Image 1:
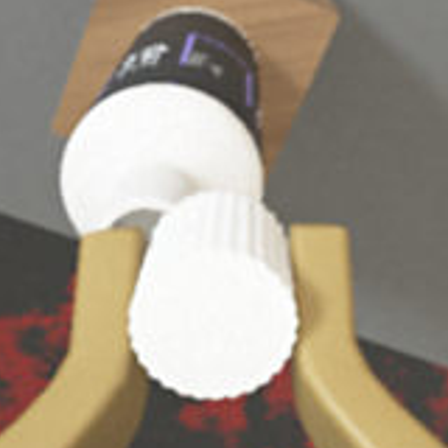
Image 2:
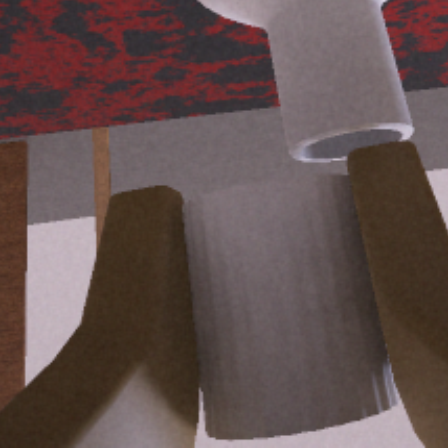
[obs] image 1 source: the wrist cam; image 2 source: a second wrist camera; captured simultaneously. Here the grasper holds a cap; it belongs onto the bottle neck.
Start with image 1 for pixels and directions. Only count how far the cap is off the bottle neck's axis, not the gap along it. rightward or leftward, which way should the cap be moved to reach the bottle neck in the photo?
leftward

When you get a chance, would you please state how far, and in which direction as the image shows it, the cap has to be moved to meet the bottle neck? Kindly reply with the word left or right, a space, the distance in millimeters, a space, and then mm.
left 11 mm

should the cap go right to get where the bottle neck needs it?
no

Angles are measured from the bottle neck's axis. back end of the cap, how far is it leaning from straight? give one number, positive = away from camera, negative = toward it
-3°
